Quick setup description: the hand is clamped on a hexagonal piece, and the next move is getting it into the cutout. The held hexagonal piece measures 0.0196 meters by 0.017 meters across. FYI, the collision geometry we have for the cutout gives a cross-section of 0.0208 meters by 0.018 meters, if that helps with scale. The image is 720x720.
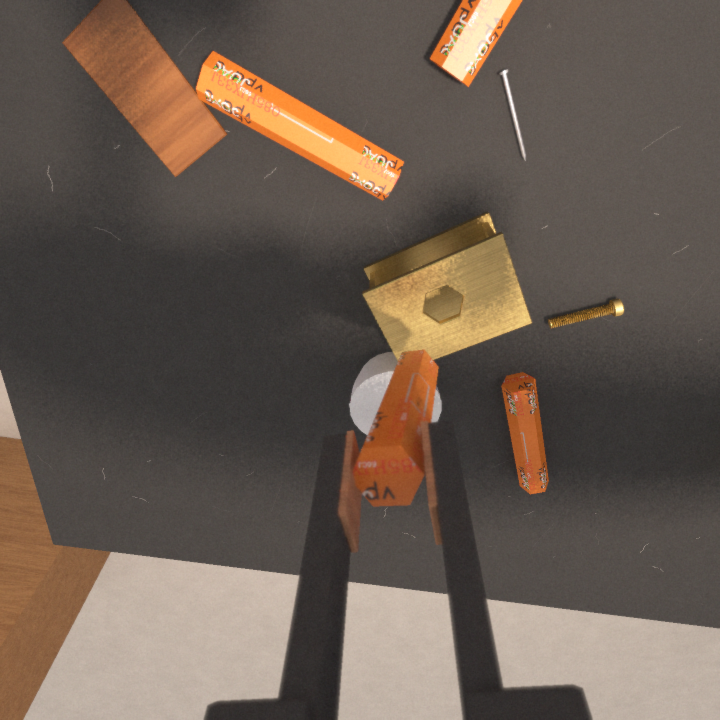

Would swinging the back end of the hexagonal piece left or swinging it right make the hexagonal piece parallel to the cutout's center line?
right
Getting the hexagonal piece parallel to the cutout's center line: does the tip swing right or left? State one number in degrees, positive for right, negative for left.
-6
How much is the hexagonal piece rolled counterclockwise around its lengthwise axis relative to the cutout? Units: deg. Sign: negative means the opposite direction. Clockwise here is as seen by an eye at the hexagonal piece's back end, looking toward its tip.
-14
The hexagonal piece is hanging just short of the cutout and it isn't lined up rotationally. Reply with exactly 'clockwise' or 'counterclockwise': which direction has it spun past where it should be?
clockwise
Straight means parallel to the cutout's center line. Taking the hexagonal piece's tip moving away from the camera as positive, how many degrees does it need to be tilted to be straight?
-18°
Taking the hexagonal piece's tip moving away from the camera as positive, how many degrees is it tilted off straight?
18°
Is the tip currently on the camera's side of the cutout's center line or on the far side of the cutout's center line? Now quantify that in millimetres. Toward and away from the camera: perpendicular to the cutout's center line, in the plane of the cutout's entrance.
far side, 10 mm
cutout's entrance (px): (443, 305)
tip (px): (415, 369)
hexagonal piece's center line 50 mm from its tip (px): (403, 414)
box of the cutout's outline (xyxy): [423, 286, 463, 323]
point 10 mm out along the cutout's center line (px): (446, 315)
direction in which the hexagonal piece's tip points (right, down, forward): [0.19, -0.29, 0.94]
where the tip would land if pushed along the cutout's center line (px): (411, 330)
